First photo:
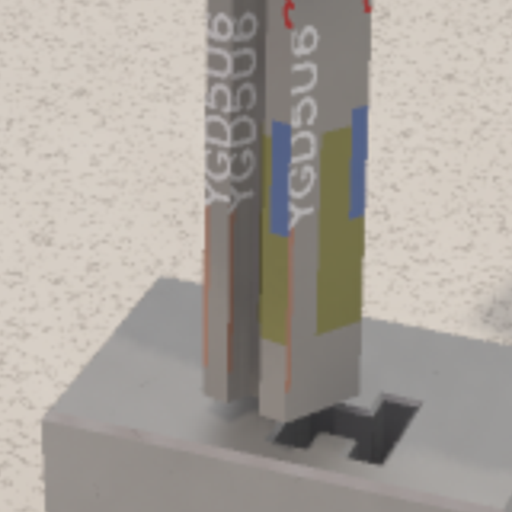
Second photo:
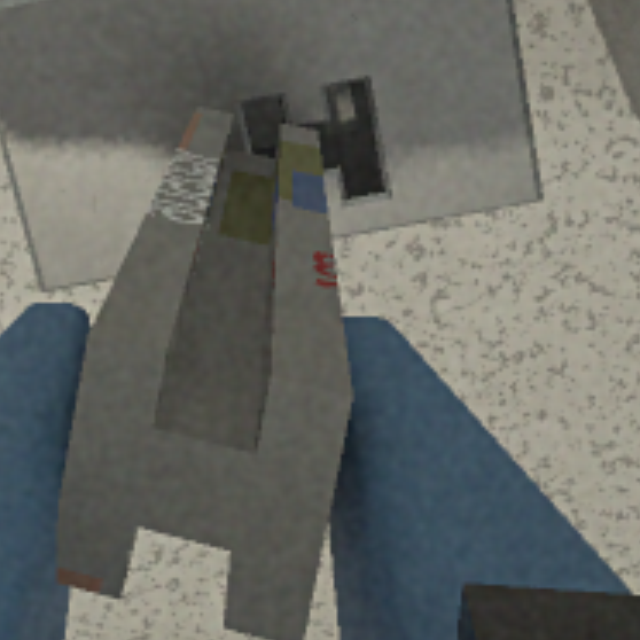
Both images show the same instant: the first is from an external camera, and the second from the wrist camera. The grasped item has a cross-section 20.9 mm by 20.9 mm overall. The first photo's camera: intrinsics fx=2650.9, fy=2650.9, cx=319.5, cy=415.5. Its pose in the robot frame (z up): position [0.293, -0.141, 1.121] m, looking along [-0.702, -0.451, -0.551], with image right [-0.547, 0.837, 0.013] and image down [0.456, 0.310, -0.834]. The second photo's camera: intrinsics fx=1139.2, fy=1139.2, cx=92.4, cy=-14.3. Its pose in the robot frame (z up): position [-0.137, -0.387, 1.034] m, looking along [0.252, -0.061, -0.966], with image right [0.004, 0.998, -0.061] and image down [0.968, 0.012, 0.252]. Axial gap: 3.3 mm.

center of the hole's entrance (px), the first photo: (345, 420)
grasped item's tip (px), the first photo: (281, 395)
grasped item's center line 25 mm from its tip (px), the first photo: (283, 268)
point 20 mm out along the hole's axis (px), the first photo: (347, 329)
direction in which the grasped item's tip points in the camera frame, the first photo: [-0.03, 0.93, 0.36]
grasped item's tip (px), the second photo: (246, 176)
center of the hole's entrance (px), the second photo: (314, 150)
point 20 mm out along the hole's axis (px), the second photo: (330, 200)
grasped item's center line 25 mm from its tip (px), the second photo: (240, 213)
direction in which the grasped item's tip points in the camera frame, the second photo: [0.17, -0.06, 0.98]
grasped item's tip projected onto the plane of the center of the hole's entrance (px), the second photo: (244, 168)
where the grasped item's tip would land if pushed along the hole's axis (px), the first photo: (281, 409)
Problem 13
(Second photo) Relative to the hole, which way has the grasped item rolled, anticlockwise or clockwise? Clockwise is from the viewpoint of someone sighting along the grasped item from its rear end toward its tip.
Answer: clockwise
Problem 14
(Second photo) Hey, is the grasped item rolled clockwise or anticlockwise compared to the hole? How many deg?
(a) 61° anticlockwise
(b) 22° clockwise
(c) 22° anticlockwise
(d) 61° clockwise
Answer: b
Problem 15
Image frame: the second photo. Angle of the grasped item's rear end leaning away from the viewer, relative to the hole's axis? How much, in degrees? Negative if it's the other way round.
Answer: -12
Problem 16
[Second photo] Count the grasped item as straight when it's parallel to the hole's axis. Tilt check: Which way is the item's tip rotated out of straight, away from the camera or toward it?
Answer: The tip is rotated 12° away from the camera.
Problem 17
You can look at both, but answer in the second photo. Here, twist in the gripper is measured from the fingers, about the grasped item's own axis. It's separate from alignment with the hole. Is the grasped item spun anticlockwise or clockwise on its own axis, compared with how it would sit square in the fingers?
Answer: clockwise
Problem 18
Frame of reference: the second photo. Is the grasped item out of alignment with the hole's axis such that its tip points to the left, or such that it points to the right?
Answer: right
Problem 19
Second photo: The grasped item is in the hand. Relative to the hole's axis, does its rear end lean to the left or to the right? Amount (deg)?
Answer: 3° left
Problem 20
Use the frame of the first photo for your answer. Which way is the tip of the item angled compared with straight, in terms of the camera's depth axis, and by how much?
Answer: Toward the camera, 13°
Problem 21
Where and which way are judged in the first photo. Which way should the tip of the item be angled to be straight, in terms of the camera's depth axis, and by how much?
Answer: Away from the camera, 13°
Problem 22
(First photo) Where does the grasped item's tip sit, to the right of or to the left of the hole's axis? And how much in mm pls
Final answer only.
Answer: 12.1 mm left
